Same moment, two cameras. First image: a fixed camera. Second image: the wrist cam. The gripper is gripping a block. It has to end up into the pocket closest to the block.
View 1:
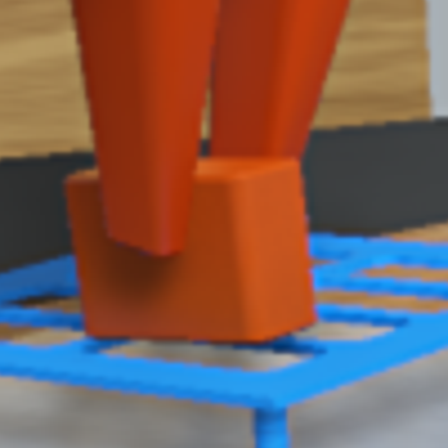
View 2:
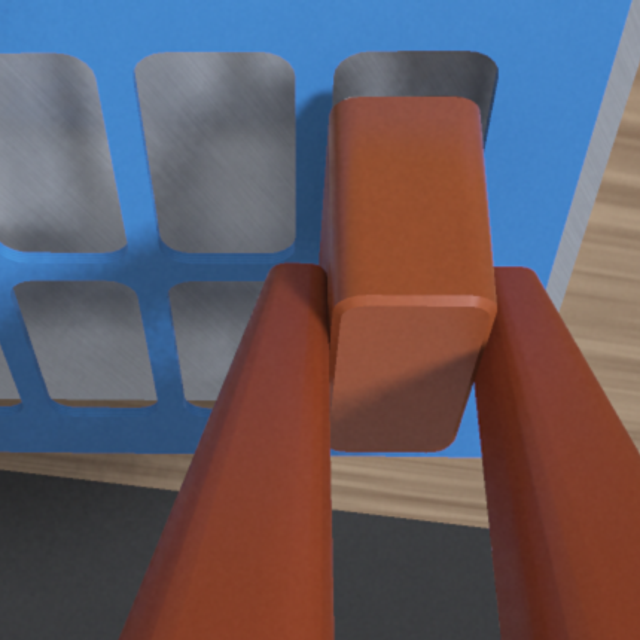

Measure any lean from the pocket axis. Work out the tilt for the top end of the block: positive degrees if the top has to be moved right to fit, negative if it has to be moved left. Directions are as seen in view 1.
+3°
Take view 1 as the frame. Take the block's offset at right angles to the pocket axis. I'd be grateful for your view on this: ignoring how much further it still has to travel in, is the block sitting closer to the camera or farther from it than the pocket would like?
farther
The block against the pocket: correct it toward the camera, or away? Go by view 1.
toward the camera
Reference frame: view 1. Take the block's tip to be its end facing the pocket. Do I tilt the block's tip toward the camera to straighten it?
No.
